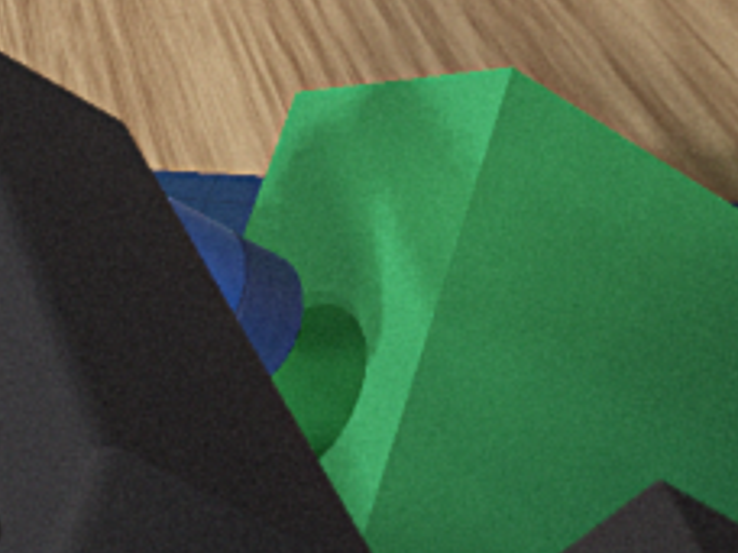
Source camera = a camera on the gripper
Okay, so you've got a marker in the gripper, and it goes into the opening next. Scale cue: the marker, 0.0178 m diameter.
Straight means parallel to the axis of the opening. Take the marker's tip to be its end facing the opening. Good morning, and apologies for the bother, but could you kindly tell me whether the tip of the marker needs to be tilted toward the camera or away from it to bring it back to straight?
Toward

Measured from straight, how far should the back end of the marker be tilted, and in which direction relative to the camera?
2°, away from the camera

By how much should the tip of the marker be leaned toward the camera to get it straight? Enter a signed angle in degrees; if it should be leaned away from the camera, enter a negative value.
2°

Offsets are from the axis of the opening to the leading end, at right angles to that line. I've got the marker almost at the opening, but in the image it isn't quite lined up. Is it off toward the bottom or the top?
top

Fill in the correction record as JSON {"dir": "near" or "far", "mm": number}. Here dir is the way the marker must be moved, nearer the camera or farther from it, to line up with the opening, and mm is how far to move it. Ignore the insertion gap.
{"dir": "far", "mm": 5.8}

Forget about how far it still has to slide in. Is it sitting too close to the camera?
Yes

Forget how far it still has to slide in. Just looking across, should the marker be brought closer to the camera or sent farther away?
farther away
